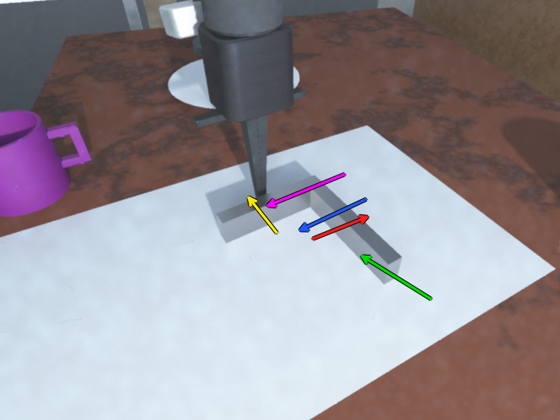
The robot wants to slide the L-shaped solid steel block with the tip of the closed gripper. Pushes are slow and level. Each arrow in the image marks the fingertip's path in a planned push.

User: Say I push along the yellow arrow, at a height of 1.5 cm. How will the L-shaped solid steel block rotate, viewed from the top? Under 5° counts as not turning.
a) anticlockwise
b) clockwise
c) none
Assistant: b
